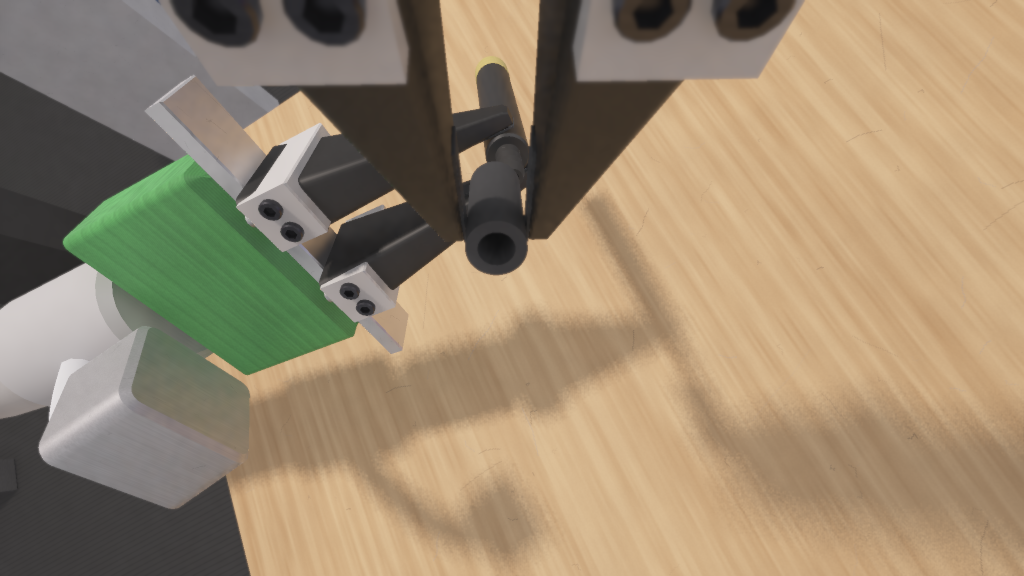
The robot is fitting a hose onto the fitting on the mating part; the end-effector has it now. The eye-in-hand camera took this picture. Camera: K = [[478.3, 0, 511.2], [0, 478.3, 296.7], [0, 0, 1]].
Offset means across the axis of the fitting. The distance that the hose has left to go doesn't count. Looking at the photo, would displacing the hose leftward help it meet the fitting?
No
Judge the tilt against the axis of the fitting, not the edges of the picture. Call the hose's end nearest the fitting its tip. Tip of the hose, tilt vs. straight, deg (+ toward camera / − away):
-5.9°
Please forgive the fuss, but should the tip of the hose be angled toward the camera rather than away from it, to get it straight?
Yes
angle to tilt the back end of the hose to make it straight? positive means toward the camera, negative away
-5.9°
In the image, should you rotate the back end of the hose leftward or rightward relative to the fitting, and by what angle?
Rightward, 2.4°
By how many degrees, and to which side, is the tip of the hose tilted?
2.4° to the right
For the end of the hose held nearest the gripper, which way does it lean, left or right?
left
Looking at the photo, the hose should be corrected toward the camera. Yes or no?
No
